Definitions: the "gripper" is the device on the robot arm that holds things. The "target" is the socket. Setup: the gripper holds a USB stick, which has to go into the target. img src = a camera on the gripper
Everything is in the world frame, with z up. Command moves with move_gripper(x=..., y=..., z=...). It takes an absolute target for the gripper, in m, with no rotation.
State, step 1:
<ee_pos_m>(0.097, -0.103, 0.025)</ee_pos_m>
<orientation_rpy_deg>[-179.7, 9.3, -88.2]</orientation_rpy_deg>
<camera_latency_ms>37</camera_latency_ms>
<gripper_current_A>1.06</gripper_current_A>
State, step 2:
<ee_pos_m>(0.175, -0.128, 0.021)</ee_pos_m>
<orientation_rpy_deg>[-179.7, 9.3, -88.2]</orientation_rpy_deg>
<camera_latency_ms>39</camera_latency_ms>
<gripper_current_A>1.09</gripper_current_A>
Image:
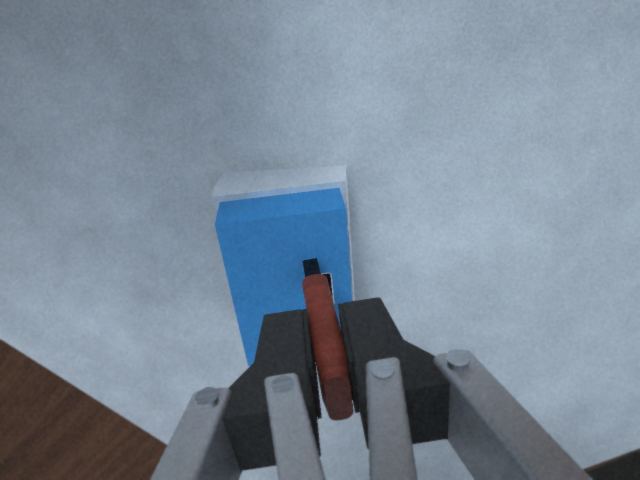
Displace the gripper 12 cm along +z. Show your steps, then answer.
Now at (0.175, -0.128, 0.021)
Move by (0.000, 0.000, 0.120)
x: 0.175 + 0.000 = 0.175
y: -0.128 + 0.000 = -0.128
z: 0.021 + 0.120 = 0.141
Answer: move_gripper(x=0.175, y=-0.128, z=0.141)
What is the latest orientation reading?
[-179.7, 9.3, -88.2]
